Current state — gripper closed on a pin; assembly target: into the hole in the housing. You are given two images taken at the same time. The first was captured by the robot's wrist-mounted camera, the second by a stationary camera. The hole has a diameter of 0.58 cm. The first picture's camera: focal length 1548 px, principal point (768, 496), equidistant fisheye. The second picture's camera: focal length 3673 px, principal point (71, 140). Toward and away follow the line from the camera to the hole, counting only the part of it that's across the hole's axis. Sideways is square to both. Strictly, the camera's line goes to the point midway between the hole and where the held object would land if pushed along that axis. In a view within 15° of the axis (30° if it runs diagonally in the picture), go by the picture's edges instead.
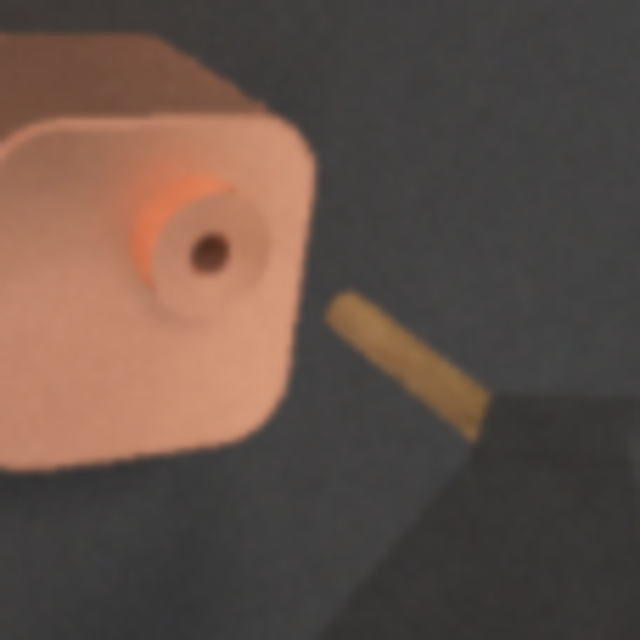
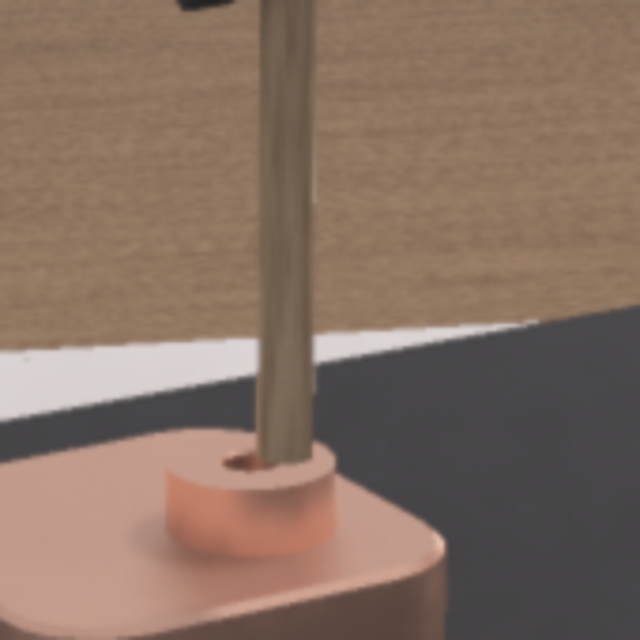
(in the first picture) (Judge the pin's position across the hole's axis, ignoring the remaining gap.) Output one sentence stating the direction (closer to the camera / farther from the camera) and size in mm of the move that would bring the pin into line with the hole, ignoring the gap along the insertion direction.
Move it 17.8 mm closer to the camera.
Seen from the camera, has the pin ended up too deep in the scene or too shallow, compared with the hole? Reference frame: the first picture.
Too deep
